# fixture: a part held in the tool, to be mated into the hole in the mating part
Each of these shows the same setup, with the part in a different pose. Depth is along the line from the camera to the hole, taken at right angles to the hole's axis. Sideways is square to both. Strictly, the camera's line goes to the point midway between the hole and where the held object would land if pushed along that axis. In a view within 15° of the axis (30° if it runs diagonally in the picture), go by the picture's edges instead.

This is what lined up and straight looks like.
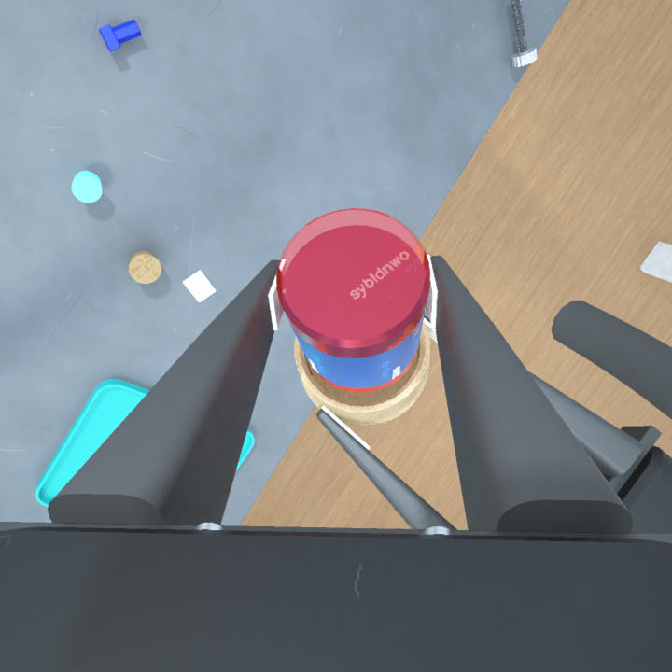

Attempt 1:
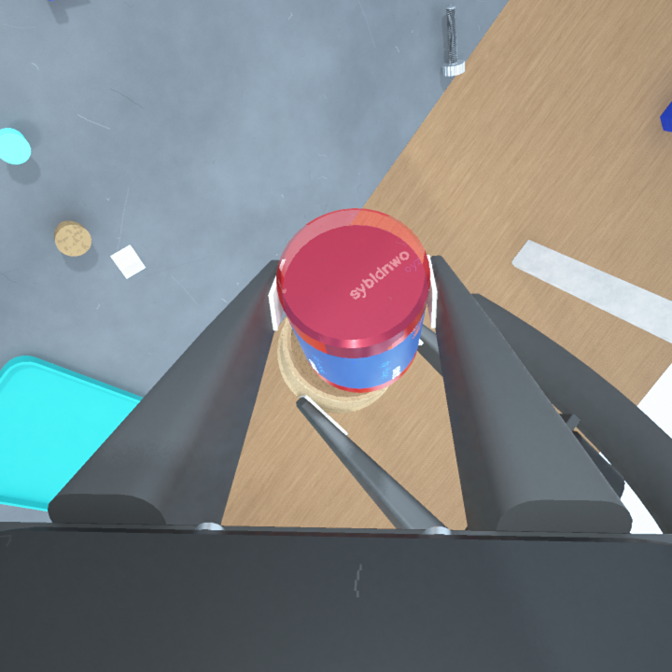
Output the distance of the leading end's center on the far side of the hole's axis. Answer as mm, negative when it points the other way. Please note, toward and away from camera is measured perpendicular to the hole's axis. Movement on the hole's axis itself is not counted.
-5

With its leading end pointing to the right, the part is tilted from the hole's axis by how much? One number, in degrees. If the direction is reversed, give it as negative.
12.6

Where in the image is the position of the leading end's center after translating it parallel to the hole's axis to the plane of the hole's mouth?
(350, 353)

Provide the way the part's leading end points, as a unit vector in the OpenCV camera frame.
[0.09, 0.33, 0.94]

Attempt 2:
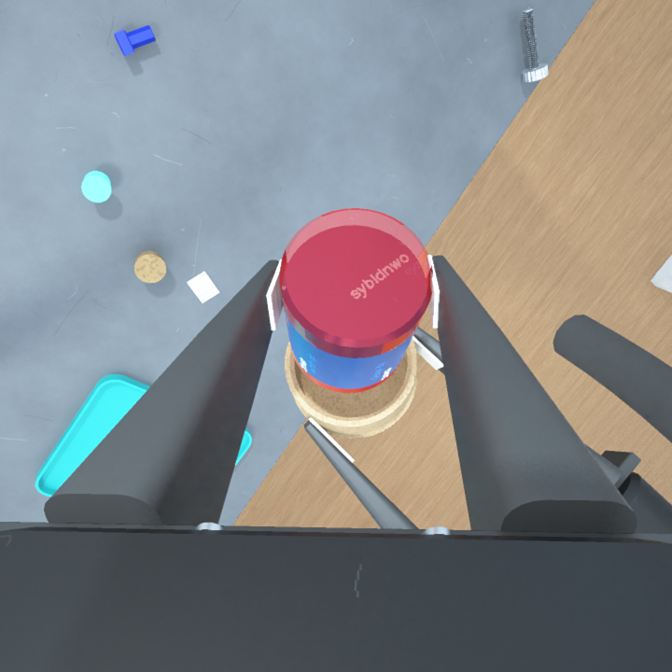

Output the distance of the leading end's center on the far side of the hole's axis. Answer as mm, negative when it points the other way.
5

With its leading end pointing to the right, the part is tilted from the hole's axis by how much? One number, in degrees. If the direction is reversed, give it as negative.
-6.5

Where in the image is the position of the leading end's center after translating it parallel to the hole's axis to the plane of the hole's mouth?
(350, 350)

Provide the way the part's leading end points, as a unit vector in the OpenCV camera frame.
[-0.03, 0.34, 0.94]

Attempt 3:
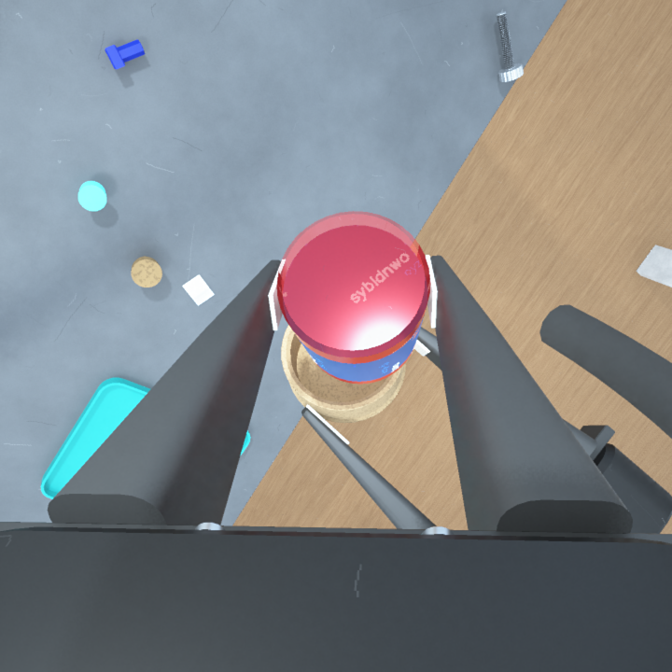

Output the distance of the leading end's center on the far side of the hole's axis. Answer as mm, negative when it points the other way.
-2

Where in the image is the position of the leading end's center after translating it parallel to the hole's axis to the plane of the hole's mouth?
(363, 349)

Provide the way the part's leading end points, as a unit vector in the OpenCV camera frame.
[0.09, 0.23, 0.97]

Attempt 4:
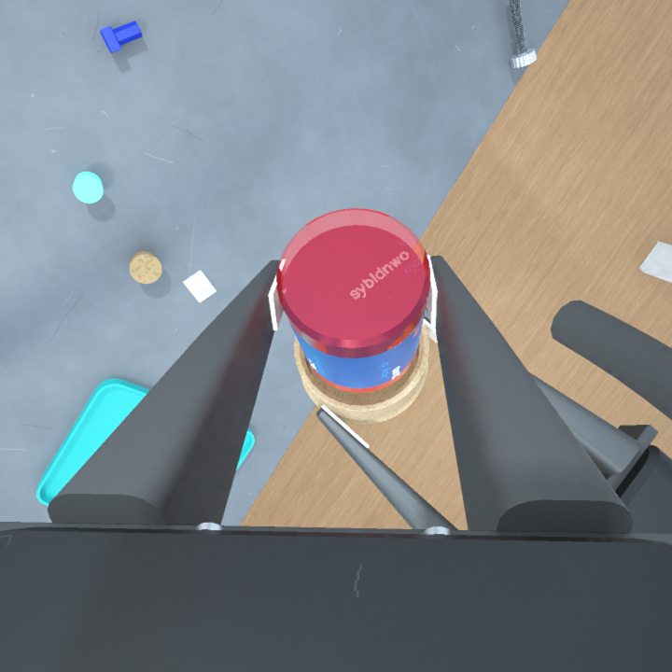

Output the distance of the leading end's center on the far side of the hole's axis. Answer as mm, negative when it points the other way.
-1

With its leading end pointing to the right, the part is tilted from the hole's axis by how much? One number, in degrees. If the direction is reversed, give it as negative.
-0.2

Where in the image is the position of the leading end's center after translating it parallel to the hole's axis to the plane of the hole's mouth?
(361, 345)

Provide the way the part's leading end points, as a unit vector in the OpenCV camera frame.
[0.08, 0.33, 0.94]

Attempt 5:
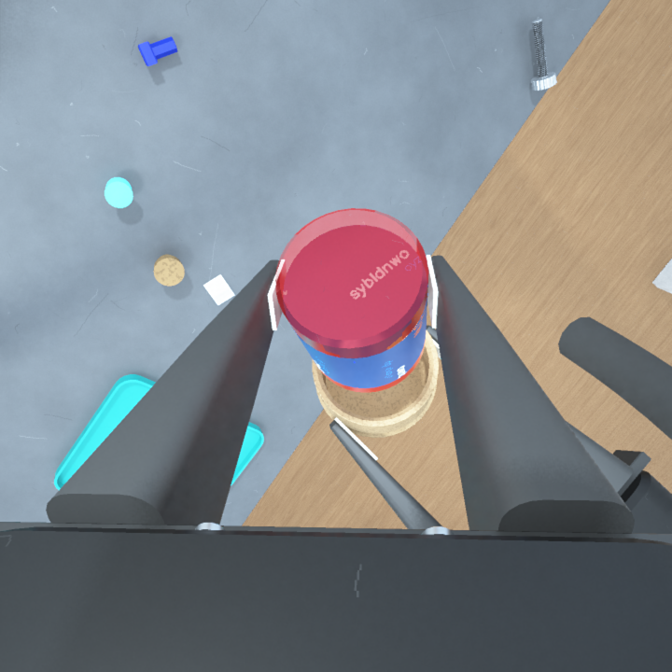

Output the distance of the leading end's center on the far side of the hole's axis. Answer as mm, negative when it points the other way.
3

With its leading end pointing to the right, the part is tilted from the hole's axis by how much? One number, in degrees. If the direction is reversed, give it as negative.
3.3

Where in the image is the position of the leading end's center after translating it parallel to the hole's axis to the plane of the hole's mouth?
(369, 357)

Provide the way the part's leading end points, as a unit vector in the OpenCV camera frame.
[0.15, 0.33, 0.93]

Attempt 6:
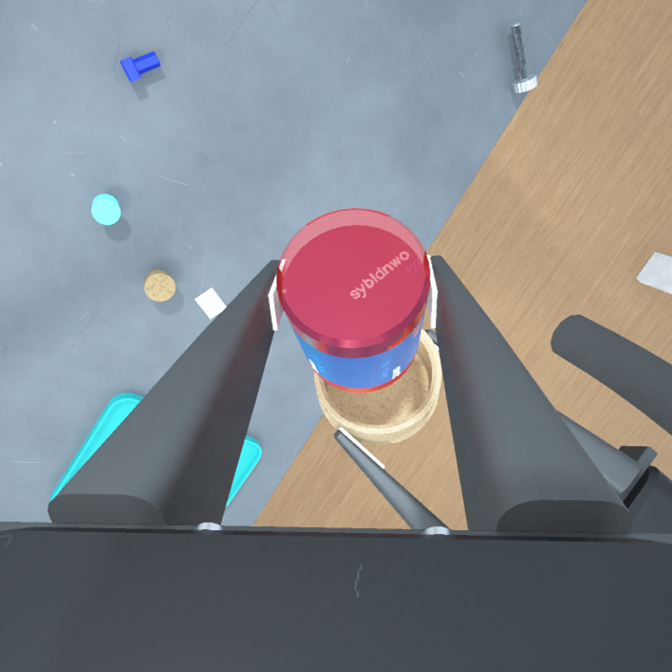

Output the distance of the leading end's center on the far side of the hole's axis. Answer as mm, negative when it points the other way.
7

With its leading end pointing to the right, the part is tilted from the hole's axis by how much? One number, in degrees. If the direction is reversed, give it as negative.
0.3

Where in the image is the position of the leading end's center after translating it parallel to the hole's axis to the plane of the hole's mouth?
(362, 358)

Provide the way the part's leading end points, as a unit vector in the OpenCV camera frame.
[0.09, 0.33, 0.94]

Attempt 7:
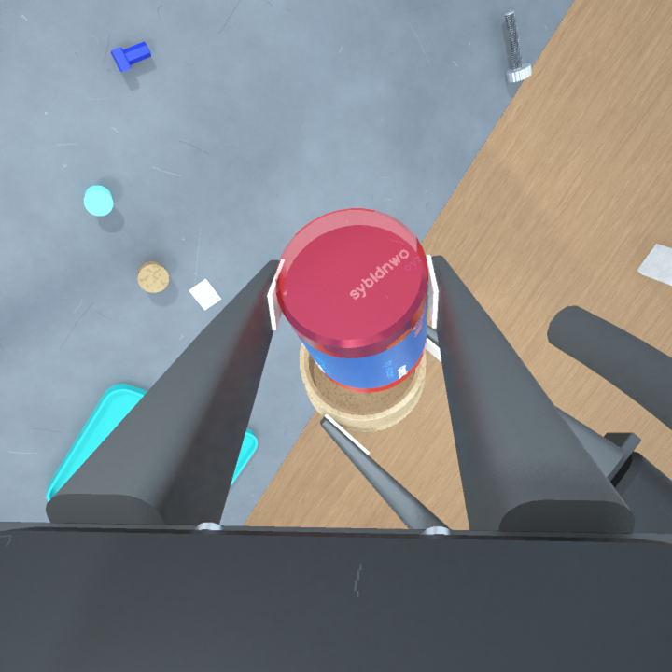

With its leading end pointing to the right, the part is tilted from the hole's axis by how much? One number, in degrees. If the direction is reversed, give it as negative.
3.9

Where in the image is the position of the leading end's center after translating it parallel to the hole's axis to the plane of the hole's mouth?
(370, 356)

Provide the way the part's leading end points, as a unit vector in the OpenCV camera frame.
[0.16, 0.33, 0.93]
